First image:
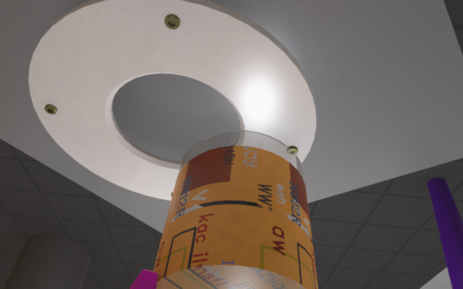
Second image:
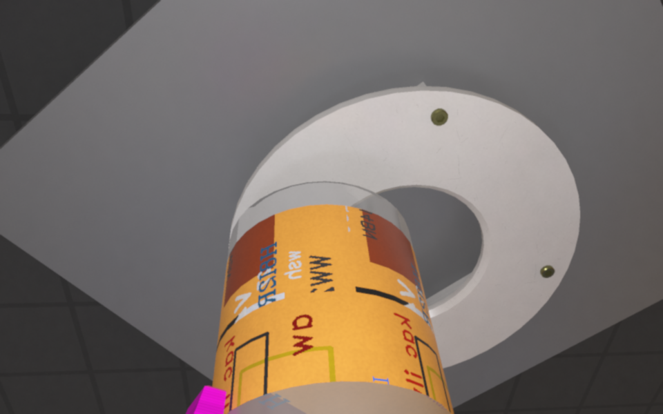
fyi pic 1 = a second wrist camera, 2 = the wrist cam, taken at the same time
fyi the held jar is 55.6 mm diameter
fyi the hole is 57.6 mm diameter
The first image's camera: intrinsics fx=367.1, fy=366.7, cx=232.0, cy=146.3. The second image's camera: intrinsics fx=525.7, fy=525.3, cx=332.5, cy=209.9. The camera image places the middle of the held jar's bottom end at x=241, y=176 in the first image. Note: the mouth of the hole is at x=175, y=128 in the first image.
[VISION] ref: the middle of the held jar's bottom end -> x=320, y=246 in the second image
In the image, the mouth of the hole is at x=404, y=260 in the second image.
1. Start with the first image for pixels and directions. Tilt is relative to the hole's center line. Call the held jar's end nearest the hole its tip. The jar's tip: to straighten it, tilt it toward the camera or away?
Toward, by 9°.
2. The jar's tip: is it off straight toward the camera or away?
Away, by 9°.
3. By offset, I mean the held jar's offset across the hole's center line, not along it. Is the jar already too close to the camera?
No
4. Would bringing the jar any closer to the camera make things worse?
No
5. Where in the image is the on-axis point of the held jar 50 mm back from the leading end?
x=234, y=277
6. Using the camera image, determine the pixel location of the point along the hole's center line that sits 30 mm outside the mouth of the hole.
x=161, y=184
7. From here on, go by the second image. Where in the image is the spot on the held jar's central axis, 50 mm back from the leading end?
x=329, y=395
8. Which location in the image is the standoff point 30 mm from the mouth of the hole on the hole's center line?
x=424, y=321
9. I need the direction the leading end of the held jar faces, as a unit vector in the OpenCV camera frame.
[-0.06, -0.67, 0.74]
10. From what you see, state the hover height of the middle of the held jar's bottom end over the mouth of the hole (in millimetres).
11.6 mm
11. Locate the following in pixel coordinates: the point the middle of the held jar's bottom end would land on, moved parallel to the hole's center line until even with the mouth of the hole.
x=318, y=226
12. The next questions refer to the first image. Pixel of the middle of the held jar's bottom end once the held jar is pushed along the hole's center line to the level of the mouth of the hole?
x=243, y=156
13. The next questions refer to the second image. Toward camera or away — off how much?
22.4 mm toward the camera.
